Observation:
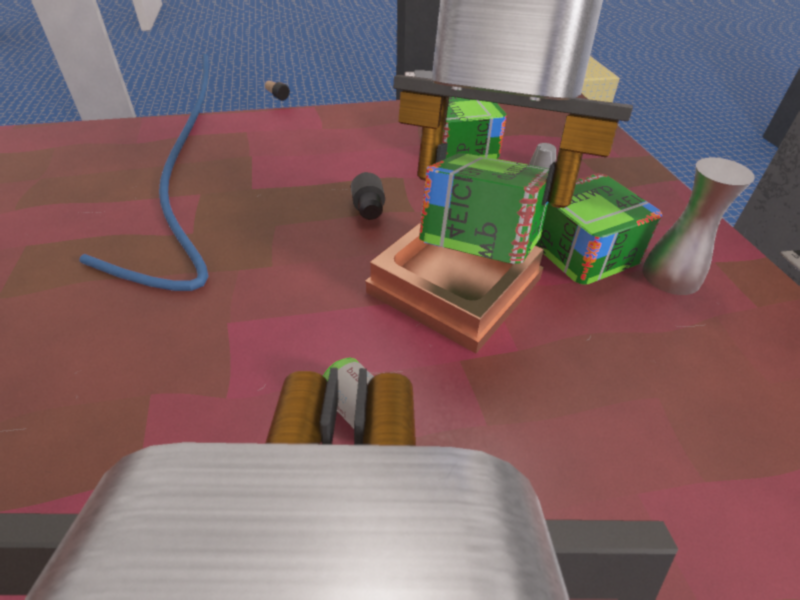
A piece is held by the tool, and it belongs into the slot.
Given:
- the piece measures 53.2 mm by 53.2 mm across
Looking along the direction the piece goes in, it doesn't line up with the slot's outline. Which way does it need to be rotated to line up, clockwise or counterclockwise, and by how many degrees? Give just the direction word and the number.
clockwise 12

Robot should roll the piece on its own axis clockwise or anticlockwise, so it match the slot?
clockwise

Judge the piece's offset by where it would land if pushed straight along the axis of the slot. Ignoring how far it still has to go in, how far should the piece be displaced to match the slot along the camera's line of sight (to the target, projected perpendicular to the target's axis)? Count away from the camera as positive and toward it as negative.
+6.2 mm

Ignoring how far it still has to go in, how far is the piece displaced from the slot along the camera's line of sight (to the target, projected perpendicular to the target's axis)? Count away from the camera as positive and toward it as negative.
-6.2 mm

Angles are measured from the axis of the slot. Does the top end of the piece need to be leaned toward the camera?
Yes

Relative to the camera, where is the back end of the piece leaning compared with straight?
Away from the camera

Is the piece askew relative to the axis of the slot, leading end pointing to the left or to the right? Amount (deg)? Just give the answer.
left, 1°
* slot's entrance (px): (458, 255)
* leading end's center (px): (481, 238)
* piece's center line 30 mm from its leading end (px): (491, 180)
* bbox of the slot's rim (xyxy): [388, 214, 527, 304]
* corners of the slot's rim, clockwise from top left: (388, 260), (444, 214), (527, 250), (475, 304)
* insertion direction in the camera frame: [-0.02, 0.73, 0.69]
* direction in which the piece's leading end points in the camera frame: [-0.09, 0.89, 0.44]
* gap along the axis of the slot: 18.2 mm
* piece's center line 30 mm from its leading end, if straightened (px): (489, 187)
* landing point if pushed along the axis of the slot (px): (477, 264)
